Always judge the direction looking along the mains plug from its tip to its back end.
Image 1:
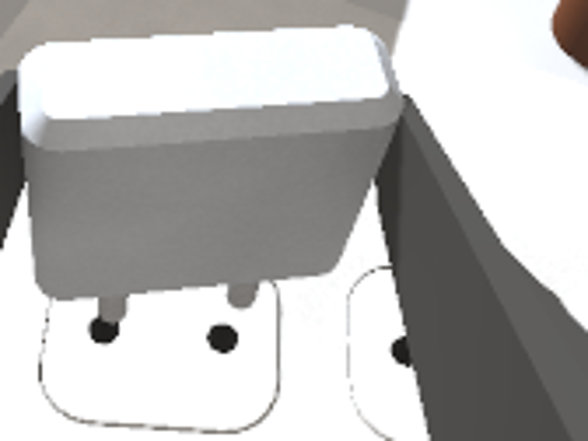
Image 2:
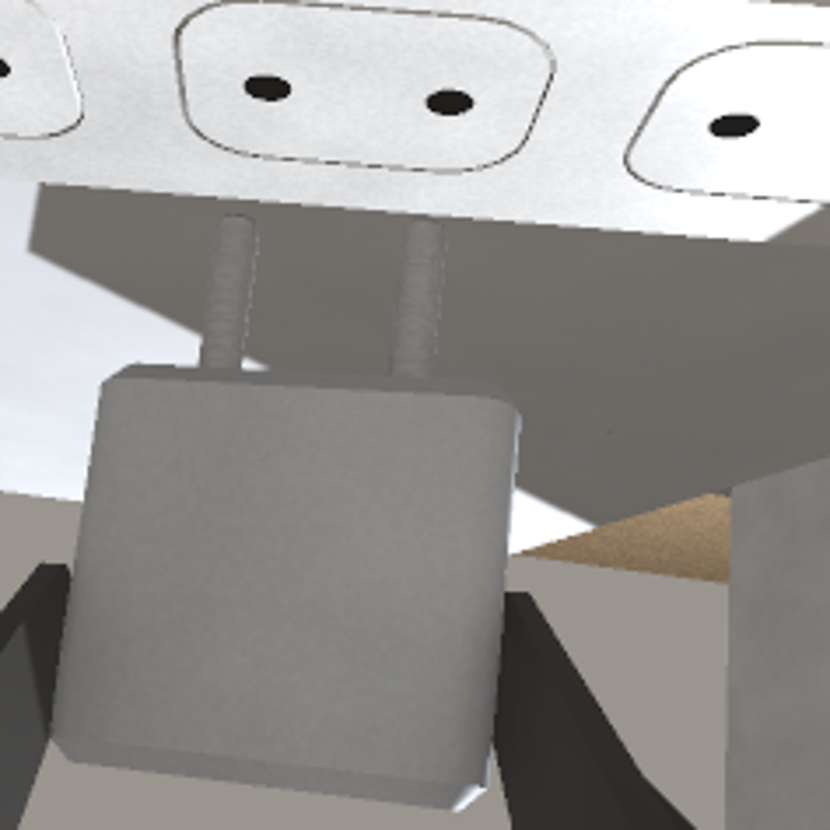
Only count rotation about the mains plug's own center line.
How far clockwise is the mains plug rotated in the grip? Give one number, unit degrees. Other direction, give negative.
11.5
